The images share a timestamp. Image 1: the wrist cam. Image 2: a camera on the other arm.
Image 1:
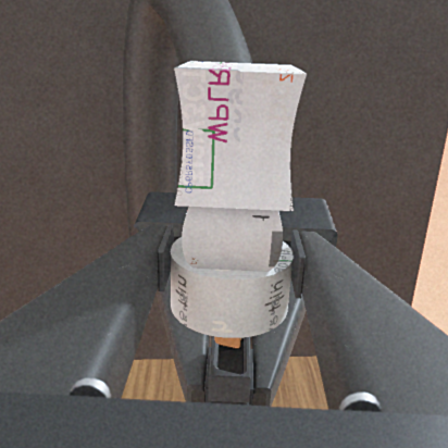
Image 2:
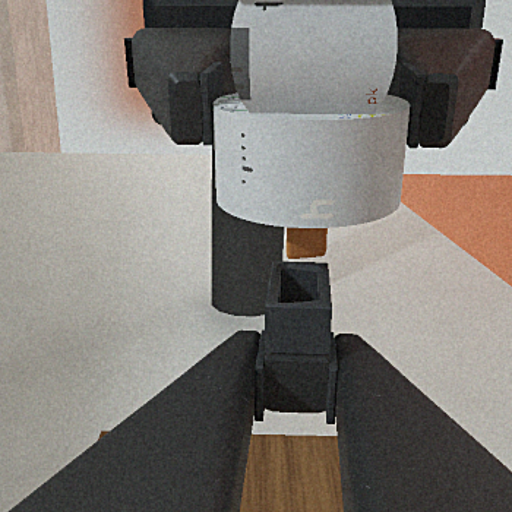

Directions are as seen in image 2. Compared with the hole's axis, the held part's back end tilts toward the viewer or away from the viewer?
toward

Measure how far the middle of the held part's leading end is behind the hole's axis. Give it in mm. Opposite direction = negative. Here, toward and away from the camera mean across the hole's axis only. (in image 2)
+0.8
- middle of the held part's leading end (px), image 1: (228, 328)
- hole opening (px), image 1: (230, 348)
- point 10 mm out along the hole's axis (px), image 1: (231, 322)
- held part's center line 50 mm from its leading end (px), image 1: (235, 168)
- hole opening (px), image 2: (299, 281)
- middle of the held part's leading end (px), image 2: (306, 240)
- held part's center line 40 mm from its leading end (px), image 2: (313, 14)
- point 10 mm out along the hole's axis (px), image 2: (301, 233)
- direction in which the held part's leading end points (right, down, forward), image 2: [0.00, 0.88, 0.48]
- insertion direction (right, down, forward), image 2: [-0.01, 0.90, 0.43]
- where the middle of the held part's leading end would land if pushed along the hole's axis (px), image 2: (304, 280)
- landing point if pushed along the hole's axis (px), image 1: (227, 349)
